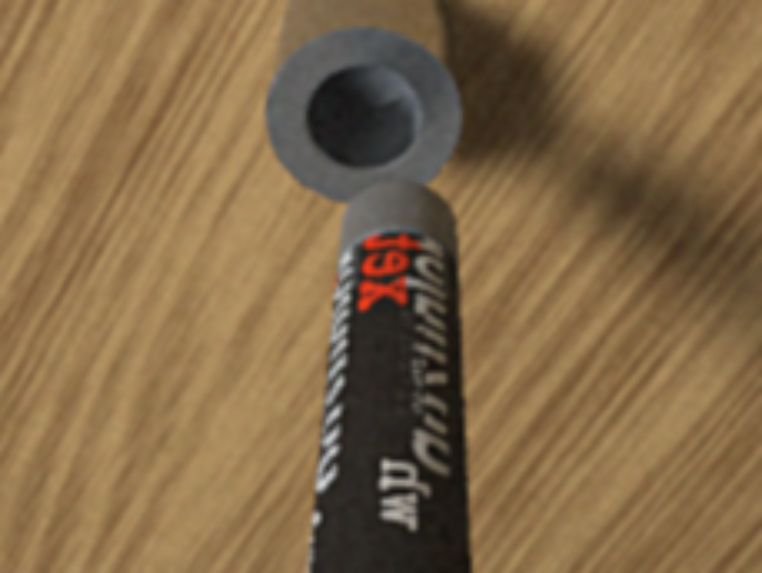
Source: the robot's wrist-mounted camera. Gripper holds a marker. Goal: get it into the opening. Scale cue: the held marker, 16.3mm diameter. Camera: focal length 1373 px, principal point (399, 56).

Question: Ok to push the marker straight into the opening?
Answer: Not yet. Tilt the marker's rear end 4 deg to the near side, pivoting on its leading end. Shift the marker 5.5 mm left and 5.7 mm to the near side. Then slide it straight in.
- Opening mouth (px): (363, 119)
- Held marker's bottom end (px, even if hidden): (399, 226)
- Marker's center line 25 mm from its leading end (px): (396, 339)
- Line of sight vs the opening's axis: 25 deg
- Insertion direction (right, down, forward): [0.00, -0.39, 0.92]
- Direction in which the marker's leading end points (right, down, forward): [0.02, -0.44, 0.90]
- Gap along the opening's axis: 22.4 mm
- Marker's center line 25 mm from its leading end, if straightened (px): (400, 328)
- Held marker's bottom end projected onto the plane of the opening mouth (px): (398, 153)
